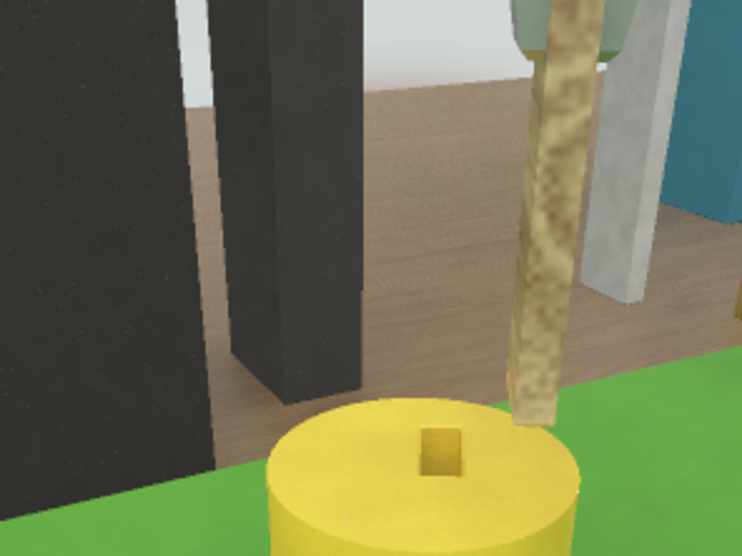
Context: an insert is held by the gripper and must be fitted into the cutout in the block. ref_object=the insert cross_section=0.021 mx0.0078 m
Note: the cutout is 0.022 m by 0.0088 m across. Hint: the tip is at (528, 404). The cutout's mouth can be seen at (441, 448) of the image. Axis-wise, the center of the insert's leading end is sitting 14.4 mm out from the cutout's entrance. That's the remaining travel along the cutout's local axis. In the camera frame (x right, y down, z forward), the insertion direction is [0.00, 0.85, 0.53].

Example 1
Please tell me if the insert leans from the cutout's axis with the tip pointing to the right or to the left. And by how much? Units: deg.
0°
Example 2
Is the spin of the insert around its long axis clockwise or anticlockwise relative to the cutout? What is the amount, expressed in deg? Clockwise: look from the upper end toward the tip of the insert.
0°
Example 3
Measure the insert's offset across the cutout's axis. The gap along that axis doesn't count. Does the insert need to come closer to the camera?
No.
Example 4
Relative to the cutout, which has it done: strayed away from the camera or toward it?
toward
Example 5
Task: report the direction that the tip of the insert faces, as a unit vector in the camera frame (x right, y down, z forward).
[0.00, 0.85, 0.53]
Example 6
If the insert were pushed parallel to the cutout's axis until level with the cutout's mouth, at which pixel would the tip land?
(522, 467)
